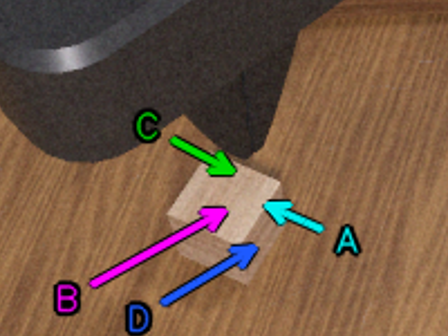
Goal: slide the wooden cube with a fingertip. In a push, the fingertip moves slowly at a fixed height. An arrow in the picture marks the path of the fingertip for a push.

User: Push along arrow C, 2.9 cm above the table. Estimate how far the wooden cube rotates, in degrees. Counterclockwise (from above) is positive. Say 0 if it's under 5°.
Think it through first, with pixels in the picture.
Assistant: The push goes from [173, 140] to [231, 171].
In the picture, it goes mostly right.
The center of mass is at [229, 218]. Projected to the push's height, it's at [226, 205].
The push's line passes above the center of mass.
Pushing right, above the center of mass, turns it clockwise.
Answer: -26
